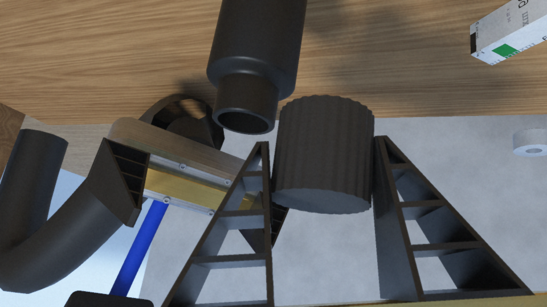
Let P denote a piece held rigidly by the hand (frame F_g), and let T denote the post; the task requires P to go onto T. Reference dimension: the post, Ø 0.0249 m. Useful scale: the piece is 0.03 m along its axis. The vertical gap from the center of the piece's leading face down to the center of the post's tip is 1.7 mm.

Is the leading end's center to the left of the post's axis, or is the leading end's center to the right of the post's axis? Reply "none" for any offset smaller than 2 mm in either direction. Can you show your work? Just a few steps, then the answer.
Leading end at (326, 118), post at (243, 123)
Gap along the axis ≈ 1.7 mm
Pushed straight on, it lands at (326, 114)
Its miss has a component of 81.1 px right
Scale that way ≈ 2.71 px/mm
Offset = 81.1 / 2.71 = 29.9 mm
=> right
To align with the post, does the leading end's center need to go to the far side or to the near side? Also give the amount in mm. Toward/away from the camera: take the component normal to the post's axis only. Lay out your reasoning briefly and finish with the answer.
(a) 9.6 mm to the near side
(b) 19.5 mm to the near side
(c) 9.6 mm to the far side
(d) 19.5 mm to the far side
Leading end at (326, 118), post at (243, 123)
Gap along the axis ≈ 1.7 mm
Pushed straight on, it lands at (326, 114)
Its miss has a component of 21.3 px to the near side
Scale that way ≈ 1.09 px/mm
Offset = 21.3 / 1.09 = 19.5 mm
=> d
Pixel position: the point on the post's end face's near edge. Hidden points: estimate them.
(241, 110)
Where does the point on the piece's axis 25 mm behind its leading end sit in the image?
(320, 188)
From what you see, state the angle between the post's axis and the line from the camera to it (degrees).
68°
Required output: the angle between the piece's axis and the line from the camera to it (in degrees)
64°
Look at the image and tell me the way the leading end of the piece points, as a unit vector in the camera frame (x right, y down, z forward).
[0.12, -0.93, 0.34]
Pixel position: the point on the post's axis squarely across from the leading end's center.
(242, 127)
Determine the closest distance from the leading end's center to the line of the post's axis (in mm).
35.7 mm
